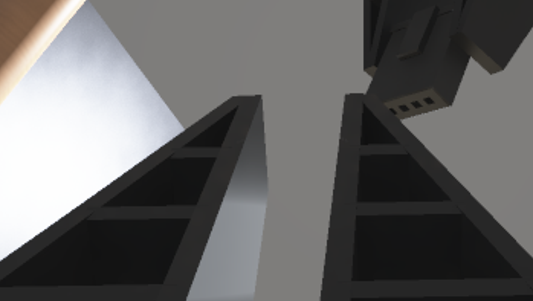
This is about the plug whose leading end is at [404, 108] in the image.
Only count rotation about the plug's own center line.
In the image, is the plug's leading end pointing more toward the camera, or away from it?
Toward
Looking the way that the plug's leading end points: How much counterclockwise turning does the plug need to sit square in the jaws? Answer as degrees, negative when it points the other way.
-2
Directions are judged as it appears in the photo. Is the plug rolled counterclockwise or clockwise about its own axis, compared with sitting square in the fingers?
Clockwise
